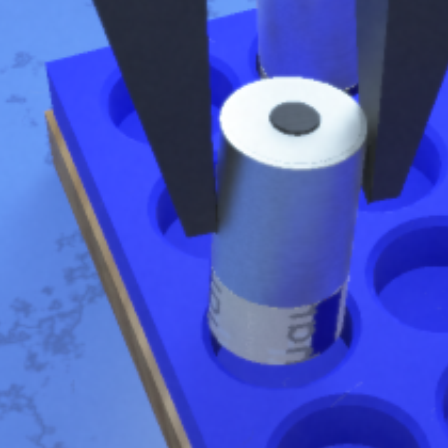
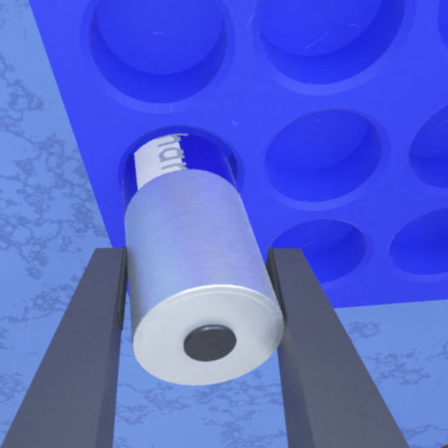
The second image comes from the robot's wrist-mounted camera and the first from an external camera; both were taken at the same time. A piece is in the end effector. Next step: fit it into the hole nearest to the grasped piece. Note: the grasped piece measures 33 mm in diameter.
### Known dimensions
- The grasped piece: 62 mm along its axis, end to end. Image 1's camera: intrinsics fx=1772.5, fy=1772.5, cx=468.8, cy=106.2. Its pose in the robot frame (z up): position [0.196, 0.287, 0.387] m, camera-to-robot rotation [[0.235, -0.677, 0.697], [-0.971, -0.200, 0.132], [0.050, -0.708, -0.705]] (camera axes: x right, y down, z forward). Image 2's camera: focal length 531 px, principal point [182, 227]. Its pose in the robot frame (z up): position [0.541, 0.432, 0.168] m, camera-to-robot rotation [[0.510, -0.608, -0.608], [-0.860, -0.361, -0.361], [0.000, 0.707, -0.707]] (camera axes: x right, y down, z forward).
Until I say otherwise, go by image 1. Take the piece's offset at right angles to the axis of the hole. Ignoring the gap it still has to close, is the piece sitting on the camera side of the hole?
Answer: No

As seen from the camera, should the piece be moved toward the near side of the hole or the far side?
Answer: near

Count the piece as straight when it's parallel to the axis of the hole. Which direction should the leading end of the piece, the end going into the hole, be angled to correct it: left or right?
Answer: right

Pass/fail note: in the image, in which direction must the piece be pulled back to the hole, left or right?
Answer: Right

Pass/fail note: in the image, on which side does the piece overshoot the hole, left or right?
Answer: Left

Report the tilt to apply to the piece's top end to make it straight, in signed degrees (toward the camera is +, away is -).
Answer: +7°

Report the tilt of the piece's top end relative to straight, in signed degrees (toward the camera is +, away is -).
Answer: -7°
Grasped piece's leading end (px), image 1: [275, 316]
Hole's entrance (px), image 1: [281, 325]
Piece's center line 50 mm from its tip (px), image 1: [291, 158]
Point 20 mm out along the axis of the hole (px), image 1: [279, 272]
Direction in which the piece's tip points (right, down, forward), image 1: [-0.14, 0.79, 0.60]
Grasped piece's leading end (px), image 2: [176, 181]
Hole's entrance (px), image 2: [181, 178]
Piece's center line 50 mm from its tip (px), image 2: [201, 303]
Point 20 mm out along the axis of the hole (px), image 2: [181, 224]
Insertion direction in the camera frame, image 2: [0.00, -0.71, 0.71]
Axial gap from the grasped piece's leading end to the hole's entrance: 2.5 mm
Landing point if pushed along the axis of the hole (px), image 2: [177, 176]
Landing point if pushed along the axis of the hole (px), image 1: [275, 323]
